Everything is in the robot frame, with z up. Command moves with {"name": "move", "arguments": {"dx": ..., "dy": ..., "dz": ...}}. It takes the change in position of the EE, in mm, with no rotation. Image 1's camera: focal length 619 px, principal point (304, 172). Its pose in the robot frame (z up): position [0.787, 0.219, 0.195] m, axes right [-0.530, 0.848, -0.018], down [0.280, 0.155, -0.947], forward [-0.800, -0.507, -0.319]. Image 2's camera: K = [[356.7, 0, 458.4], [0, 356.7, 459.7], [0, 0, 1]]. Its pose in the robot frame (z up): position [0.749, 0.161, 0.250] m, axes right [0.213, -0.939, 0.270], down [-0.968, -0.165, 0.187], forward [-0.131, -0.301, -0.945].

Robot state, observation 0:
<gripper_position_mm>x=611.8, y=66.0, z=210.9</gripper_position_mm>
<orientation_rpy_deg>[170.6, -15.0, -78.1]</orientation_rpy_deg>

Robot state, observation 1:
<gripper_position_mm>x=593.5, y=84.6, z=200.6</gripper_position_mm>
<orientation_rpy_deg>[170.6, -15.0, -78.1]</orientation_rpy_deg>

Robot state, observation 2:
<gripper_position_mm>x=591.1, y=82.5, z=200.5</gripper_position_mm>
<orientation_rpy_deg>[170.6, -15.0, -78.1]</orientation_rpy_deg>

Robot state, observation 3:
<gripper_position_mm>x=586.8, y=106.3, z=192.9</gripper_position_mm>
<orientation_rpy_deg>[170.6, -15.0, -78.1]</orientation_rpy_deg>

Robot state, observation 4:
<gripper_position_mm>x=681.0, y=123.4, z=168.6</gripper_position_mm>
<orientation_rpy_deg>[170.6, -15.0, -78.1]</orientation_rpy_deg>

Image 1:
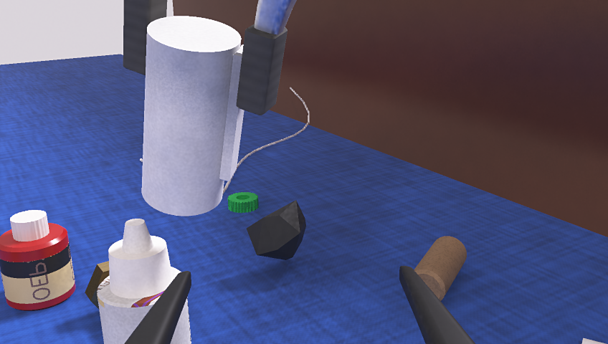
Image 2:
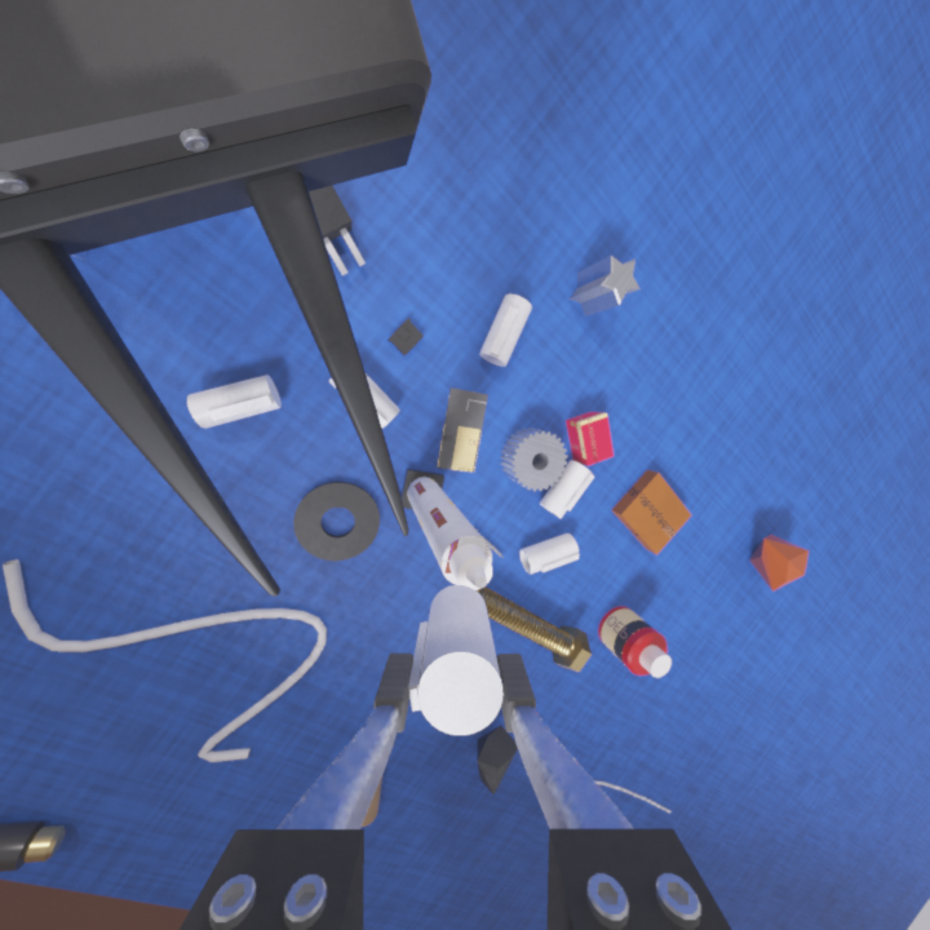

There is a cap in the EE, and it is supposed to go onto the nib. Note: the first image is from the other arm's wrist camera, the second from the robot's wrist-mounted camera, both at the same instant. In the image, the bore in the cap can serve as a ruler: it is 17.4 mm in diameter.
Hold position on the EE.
{"name": "move", "arguments": {"dx": 0.0, "dy": 0.0, "dz": 0.0}}
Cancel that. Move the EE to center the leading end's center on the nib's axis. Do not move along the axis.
{"name": "move", "arguments": {"dx": 8.3, "dy": -9.3, "dz": 0.0}}
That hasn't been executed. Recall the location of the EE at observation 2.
x=591.1, y=82.5, z=200.5
